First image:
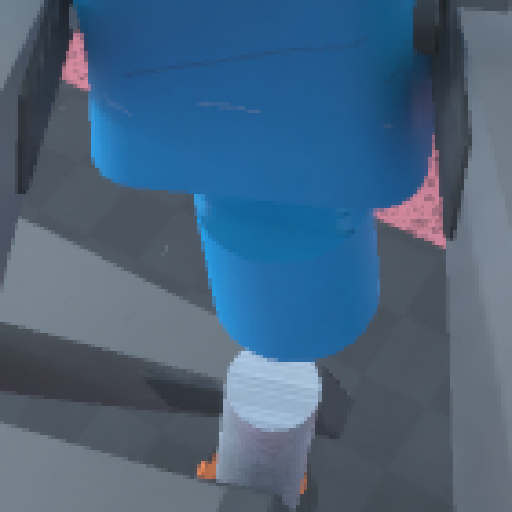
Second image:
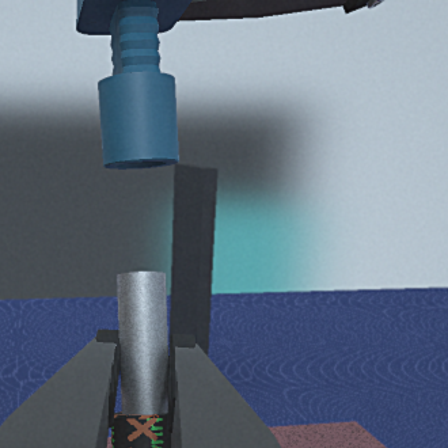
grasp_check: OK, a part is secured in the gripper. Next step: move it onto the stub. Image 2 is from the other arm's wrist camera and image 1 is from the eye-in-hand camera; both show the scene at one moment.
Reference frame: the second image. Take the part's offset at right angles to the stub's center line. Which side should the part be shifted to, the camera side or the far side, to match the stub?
The camera side, 1.1 mm.
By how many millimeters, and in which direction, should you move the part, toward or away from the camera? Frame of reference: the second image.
1.1 mm toward the camera
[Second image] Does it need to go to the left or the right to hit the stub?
left
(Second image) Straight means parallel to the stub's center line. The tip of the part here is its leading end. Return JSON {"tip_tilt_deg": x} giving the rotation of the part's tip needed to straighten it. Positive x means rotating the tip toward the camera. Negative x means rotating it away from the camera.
{"tip_tilt_deg": 10}
